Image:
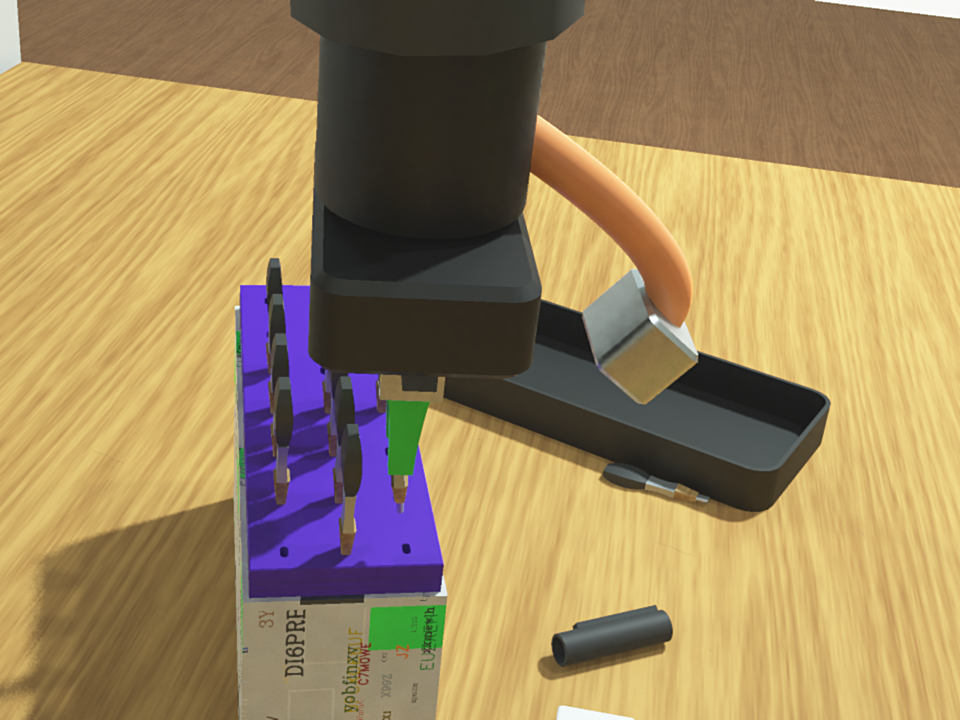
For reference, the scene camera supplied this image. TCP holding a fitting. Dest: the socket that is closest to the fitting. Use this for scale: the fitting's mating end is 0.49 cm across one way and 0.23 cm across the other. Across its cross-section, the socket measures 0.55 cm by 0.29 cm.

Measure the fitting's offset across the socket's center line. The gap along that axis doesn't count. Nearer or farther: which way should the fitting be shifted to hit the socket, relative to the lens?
Nearer

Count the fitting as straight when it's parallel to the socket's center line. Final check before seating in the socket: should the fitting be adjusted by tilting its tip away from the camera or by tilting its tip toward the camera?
It should be adjusted by tilting its tip 16° toward the camera.

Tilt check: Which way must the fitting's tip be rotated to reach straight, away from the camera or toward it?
The tip must be rotated 16° toward the camera.

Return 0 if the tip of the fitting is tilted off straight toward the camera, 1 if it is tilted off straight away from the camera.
1

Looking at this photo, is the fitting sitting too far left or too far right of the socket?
It's sitting too far left.

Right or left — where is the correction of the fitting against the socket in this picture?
Right

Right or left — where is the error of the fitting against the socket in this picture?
Left

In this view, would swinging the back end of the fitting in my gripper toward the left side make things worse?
Yes
